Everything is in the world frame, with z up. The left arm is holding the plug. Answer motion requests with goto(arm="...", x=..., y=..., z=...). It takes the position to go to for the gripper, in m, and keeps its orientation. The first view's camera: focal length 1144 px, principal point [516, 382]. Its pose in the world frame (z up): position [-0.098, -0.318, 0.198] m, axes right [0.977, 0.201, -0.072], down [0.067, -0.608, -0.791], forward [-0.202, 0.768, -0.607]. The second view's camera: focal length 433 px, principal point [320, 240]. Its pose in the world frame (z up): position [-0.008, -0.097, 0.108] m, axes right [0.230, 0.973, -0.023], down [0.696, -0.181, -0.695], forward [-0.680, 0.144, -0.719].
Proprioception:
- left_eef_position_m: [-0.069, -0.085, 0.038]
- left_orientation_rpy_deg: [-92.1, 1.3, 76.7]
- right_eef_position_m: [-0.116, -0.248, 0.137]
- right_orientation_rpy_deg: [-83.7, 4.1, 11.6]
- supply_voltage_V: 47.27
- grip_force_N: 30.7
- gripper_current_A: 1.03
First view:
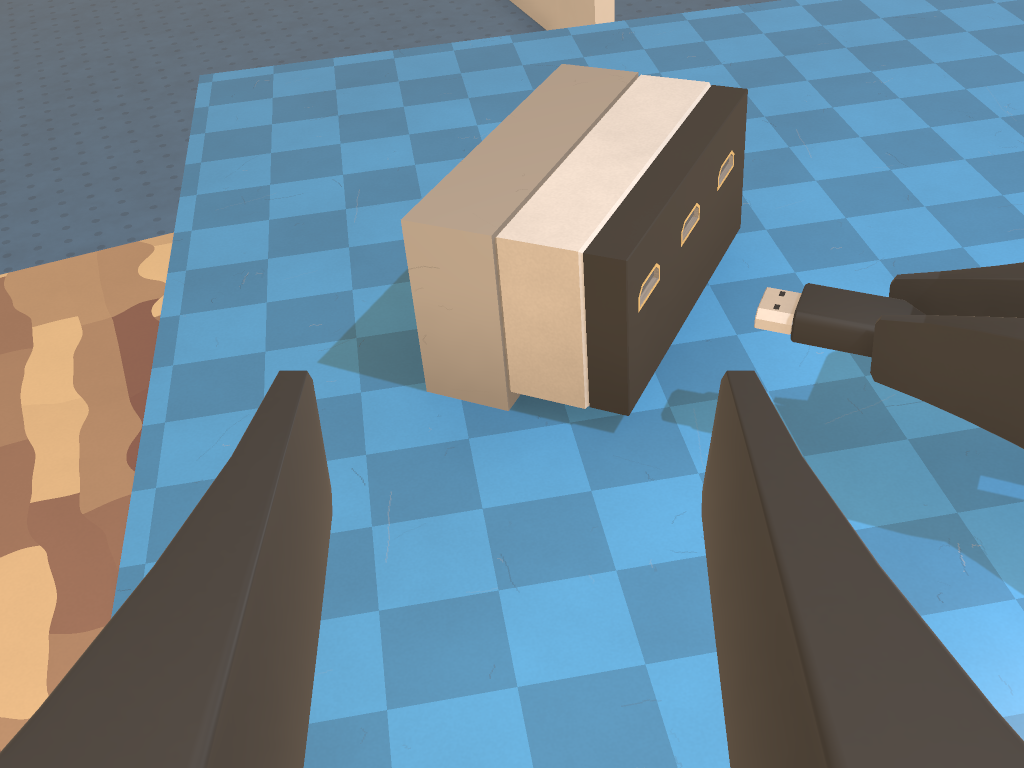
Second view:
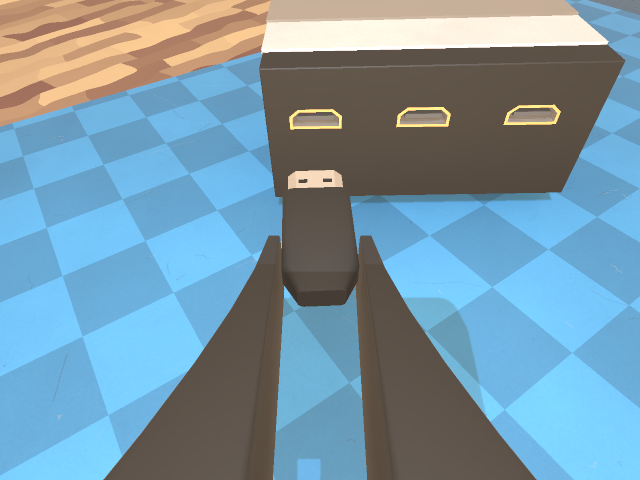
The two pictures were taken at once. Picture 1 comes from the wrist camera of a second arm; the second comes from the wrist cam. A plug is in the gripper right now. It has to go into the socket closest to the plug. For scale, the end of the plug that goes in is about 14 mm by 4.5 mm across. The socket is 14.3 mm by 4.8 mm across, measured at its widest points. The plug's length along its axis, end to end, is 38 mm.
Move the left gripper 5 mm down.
goto(arm="left", x=-0.069, y=-0.085, z=0.033)
